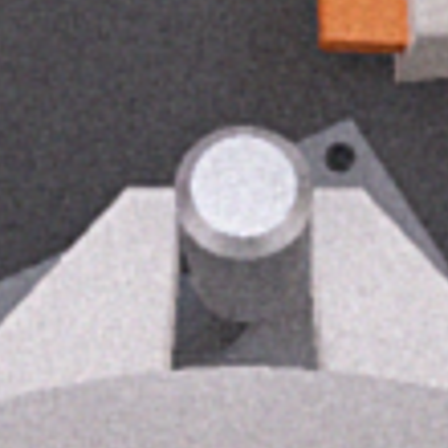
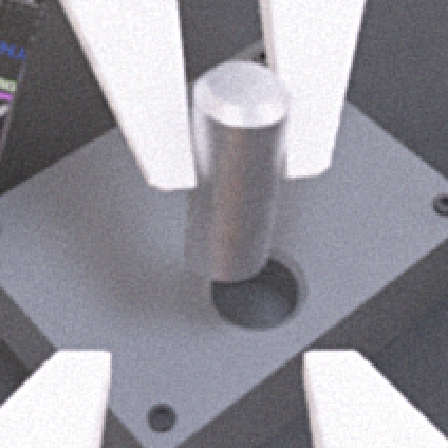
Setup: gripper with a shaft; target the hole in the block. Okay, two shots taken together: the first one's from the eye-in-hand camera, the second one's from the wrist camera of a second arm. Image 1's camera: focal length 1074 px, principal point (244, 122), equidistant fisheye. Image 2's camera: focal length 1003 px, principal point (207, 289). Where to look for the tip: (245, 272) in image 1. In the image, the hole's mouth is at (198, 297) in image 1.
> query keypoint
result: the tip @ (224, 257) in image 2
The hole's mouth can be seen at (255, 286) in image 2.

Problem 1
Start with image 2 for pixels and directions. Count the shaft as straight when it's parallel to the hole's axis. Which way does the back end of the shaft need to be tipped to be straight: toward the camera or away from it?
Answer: The back end needs to be tipped toward the camera.
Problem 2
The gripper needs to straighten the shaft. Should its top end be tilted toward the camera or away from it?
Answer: toward
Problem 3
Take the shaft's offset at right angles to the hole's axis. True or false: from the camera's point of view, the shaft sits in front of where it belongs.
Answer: True
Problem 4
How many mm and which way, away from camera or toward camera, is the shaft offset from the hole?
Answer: 1.7 mm toward the camera.
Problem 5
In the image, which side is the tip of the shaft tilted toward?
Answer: Left
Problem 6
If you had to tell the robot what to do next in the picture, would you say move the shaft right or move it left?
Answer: I'd say move it right.
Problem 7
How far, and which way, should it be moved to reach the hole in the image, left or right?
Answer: 5.9 mm right
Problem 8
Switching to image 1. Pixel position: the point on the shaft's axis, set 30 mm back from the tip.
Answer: (244, 209)
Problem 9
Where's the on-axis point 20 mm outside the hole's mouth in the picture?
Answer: (203, 247)
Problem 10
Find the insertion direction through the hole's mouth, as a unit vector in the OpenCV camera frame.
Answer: [-0.07, 0.48, 0.87]
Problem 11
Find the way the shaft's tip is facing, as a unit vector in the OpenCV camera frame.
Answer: [0.01, 0.38, 0.93]
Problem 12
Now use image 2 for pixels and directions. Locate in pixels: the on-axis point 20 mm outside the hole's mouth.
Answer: (261, 221)
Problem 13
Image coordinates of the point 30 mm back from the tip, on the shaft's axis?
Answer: (239, 127)
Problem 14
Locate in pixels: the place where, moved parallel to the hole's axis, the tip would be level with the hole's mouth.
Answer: (223, 291)
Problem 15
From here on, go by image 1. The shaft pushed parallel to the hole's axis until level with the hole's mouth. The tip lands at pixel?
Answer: (240, 298)
